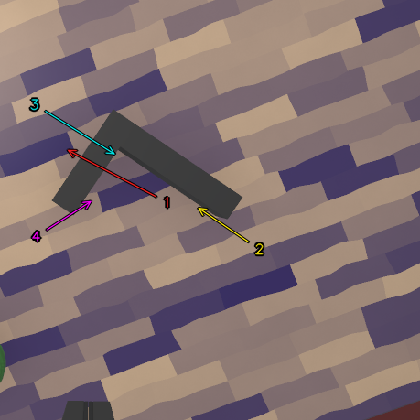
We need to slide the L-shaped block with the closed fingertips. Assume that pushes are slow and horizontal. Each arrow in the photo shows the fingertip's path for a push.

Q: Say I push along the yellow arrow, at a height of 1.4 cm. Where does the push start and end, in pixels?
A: From [248, 241] to [198, 208]

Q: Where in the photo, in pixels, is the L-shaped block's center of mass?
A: [138, 168]

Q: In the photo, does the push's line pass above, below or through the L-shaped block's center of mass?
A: Through it

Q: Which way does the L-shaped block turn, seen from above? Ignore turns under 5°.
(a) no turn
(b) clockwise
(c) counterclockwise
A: a
